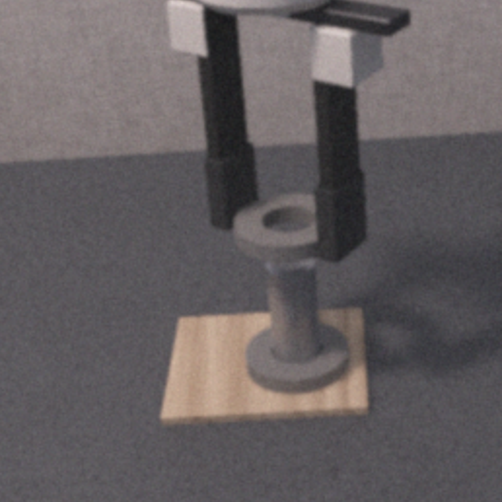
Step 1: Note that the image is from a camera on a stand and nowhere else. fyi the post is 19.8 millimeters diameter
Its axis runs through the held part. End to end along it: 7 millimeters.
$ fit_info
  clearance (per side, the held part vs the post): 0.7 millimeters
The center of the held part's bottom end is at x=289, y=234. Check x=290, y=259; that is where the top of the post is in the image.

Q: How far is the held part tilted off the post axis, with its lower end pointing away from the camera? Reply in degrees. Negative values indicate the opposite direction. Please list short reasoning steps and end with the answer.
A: If it were straight, the held part would be seen about 61° from end-on
It's seen about 61° from end-on
Its top leans 61 - 61 = 0°
Final answer: 0
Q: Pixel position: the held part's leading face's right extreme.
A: x=343, y=230
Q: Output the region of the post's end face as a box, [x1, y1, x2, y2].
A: [269, 249, 310, 270]
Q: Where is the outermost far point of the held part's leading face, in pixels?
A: x=287, y=209
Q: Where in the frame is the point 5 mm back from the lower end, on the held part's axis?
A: x=289, y=223
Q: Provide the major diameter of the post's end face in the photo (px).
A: 41
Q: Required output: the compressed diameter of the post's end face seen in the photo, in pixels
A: 21
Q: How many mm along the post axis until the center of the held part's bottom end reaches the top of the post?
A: 11.8 mm
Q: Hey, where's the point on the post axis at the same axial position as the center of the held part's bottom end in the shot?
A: x=288, y=233
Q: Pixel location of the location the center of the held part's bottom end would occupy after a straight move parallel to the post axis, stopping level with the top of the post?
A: x=291, y=260
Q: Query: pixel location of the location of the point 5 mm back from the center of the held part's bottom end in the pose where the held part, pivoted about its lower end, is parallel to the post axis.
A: x=289, y=223
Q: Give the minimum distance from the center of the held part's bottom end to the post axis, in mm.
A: 1.2
